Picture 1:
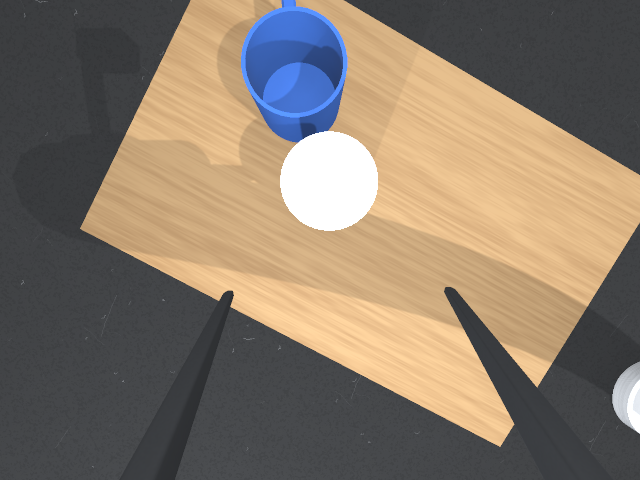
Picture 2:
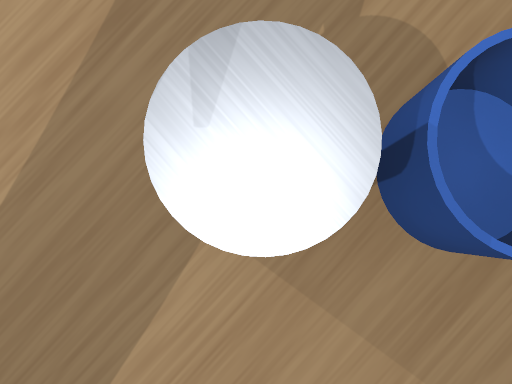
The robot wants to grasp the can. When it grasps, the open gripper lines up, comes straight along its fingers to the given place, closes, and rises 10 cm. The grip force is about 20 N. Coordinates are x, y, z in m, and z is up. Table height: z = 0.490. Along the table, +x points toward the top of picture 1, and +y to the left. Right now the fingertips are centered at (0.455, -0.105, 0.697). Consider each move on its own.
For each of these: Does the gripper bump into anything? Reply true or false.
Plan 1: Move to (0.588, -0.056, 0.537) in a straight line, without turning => true
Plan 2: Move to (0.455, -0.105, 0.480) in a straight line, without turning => true
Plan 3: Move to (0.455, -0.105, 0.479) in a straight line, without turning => true
